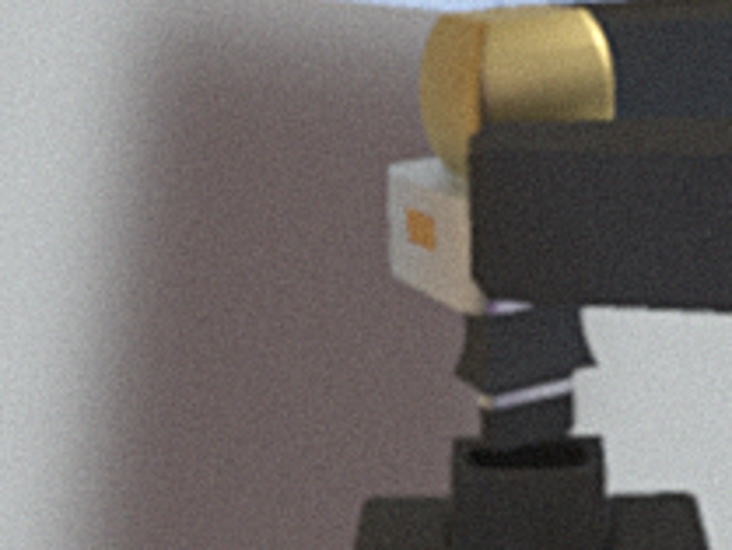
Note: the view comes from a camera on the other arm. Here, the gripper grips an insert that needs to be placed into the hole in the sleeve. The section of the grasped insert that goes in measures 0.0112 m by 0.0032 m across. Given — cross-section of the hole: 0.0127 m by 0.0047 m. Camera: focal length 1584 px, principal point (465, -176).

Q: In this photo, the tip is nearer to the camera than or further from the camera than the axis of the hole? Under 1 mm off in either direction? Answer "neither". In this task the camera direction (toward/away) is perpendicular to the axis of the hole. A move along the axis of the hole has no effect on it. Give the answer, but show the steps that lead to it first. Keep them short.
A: Tip at (528, 437), hole at (528, 456)
Gap along the axis ≈ 0.6 mm
Pushed straight in, it lands at (529, 442)
Its miss has a component of 13.7 px further from the camera
Scale that way ≈ 5.23 px/mm
Offset = 13.7 / 5.23 = 2.6 mm
Answer: Further

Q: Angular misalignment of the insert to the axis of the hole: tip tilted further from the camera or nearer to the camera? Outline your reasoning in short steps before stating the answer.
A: Tip at (528, 437)
30 mm back along its center line: (517, 150)
If it were straight, that would be at (521, 163)
The difference has a component of 15.7 px further from the camera
At about 3.49 px/mm, that's 15.7 / 3.49 = 4.5 mm
Its rear end leans asin(4.5 / 30) = 9° that way, so its tip points nearer to the camera
Answer: Nearer

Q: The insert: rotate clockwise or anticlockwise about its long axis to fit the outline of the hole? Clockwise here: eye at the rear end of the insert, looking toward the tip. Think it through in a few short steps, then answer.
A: Across its tip, its midline runs from (485, 448) to (571, 426)
Matched to the hole, that would run from (478, 438) to (578, 435)
So it's rolled about 30° anticlockwise
Answer: Clockwise

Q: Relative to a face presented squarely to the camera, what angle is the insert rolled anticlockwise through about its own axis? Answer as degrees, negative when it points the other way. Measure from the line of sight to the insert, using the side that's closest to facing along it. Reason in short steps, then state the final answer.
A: Across its tip, its midline runs from (485, 448) to (571, 426)
Square to the camera, that would run from (478, 438) to (578, 435)
So it's rolled about 30° anticlockwise
Answer: 30

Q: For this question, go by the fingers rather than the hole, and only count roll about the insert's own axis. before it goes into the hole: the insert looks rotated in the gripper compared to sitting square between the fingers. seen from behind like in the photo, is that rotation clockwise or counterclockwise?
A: counterclockwise

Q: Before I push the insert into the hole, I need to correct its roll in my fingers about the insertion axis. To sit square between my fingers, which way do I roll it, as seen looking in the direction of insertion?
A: Clockwise
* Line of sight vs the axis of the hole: 59°
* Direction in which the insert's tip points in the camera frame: [0.04, 1.00, 0.00]
